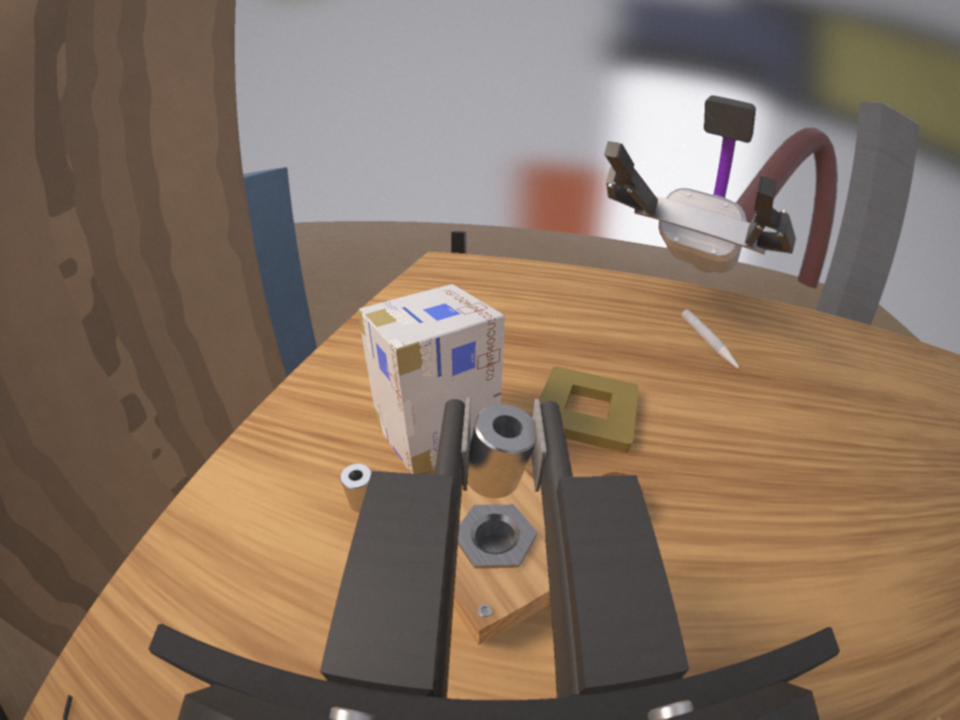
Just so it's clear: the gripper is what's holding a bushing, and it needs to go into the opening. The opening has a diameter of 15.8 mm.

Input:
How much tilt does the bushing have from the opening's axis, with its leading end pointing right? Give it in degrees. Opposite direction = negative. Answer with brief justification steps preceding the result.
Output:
Leading end at (492, 474)
10 mm back along its center line: (499, 452)
If it were straight, that would be at (493, 448)
The difference has a component of 6.2 px right
At about 4.01 px/mm, that's 6.2 / 4.01 = 1.5 mm
Its rear end leans asin(1.5 / 10) = 9° that way, so its leading end points left
Answer: -9
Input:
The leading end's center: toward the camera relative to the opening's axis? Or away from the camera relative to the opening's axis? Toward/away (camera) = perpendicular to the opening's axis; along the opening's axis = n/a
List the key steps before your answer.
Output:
Leading end at (492, 474), opening at (495, 533)
Gap along the axis ≈ 52.7 mm
Pushed straight in, it lands at (487, 564)
Its miss has a component of 31.6 px toward the camera
Scale that way ≈ 2.22 px/mm
Offset = 31.6 / 2.22 = 14.2 mm
Answer: toward
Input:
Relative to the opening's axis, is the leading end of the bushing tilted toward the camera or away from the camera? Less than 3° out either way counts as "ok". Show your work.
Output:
If it were straight, the bushing would be seen about 40° from end-on
It's seen about 36° from end-on
Its rear end leans 40 - 36 = 4° toward the camera, so its leading end points away from the camera
Answer: away
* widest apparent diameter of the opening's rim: 41 px
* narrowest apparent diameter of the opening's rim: 33 px
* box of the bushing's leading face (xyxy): [464, 452, 519, 498]
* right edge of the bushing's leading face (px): (519, 478)
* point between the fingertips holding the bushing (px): (501, 419)
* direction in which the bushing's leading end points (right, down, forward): [-0.16, 0.77, 0.61]
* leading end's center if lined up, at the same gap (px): (502, 438)
